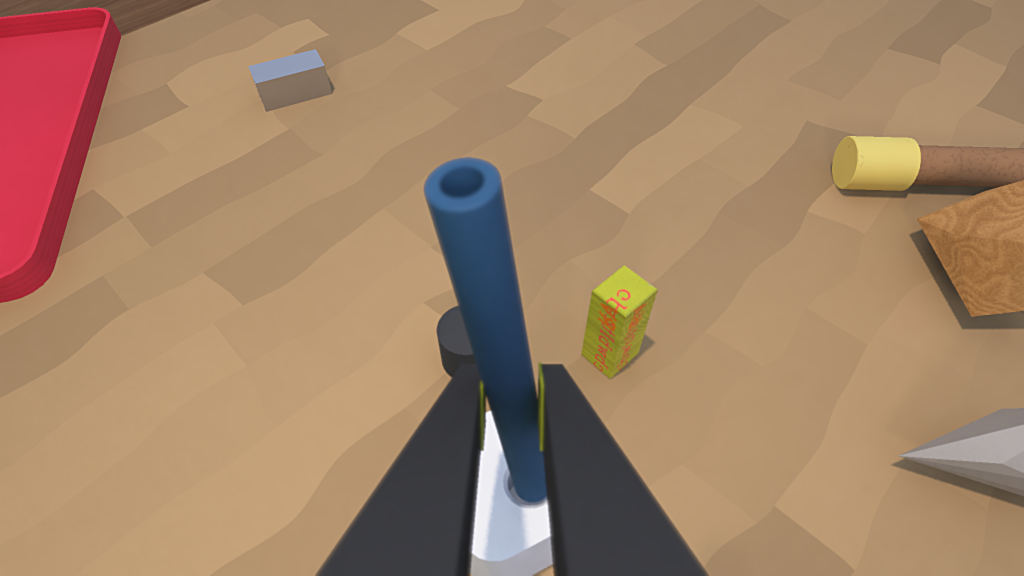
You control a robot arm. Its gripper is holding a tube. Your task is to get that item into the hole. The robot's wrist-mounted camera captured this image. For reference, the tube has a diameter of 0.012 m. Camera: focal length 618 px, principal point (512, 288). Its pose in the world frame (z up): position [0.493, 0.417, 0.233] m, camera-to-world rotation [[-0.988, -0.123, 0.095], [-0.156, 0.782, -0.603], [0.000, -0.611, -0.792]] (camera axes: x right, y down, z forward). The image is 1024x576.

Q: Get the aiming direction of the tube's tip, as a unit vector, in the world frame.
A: [-0.11, -0.01, -0.99]
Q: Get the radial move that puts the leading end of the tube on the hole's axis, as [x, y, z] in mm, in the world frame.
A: [1.0, -1.2, 0.0]
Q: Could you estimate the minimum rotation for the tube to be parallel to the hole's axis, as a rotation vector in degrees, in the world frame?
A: [1, -6, 0]
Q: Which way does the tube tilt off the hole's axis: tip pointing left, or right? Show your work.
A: Tip at (532, 483)
50 mm back along its center line: (515, 412)
If it were straight, that would be at (538, 412)
The difference has a component of 22.1 px left
At about 3.97 px/mm, that's 22.1 / 3.97 = 5.6 mm
Its top leans asin(5.6 / 50) = 6° that way, so its tip points right
So: Right
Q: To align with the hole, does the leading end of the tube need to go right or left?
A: Left
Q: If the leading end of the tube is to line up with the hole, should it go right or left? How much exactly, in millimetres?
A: 0.9 mm left
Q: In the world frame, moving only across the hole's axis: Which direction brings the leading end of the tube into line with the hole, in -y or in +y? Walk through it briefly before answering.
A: Move right ≈ -0.9 mm, along [-1.00, -0.07, 0.00]
Move away from the camera ≈ 1.3 mm, along [0.07, -1.00, 0.00]
y: -0.9 × -0.07 + 1.3 × -1.0 = -1.2 mm
So: -y
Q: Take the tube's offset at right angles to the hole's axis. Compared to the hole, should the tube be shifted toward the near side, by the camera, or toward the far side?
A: Toward the far side, 1.3 mm.
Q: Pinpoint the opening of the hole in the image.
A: (530, 481)
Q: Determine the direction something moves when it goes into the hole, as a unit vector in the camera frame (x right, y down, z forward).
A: [0.00, 0.61, 0.79]
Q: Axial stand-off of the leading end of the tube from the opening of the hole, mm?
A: 2.0 mm
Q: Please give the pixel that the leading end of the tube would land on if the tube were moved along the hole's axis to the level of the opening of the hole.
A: (532, 485)
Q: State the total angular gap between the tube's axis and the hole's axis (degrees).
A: 6
